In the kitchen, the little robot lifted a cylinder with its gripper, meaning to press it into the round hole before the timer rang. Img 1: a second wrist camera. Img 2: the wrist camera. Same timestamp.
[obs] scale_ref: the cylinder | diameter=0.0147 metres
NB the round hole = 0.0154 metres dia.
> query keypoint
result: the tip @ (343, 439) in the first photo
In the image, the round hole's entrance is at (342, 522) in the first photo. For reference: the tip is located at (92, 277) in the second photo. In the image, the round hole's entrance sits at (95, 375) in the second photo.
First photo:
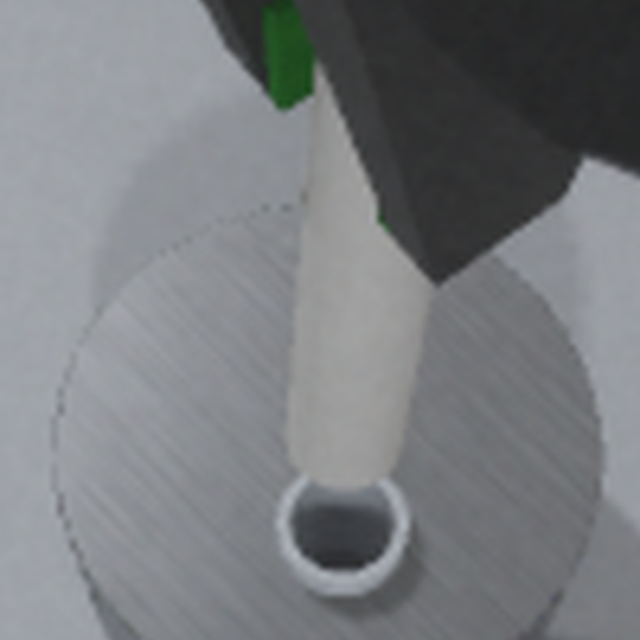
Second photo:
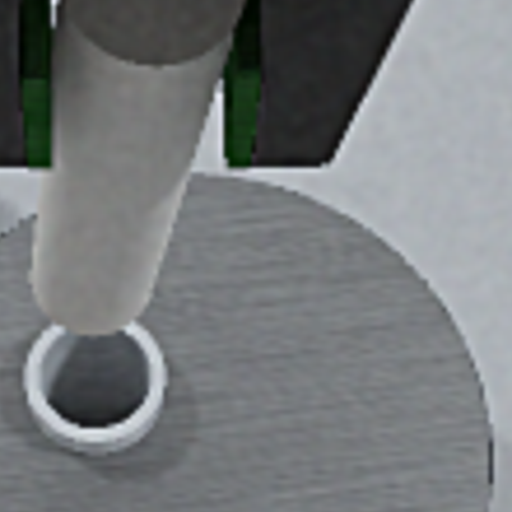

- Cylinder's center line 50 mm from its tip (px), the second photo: (125, 116)
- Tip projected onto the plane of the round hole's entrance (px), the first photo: (338, 525)
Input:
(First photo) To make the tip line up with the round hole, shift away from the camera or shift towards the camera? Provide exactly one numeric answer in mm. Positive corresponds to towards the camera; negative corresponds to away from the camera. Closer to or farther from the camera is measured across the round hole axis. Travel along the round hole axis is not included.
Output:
-0.5
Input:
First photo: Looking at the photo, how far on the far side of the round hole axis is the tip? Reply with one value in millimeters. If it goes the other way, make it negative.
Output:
-0.5
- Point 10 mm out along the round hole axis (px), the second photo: (94, 348)
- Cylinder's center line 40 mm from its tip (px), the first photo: (370, 245)
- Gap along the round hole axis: 30.9 mm
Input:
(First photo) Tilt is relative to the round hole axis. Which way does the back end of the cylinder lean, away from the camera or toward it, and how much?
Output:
Away from the camera, 8 degrees.
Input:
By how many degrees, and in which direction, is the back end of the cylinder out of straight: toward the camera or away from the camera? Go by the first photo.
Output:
8°, away from the camera
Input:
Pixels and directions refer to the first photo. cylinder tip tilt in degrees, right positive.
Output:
-2
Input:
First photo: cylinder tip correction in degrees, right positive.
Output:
2
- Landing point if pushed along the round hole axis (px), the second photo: (95, 370)
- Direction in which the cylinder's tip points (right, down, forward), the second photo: [-0.08, 0.21, 0.97]
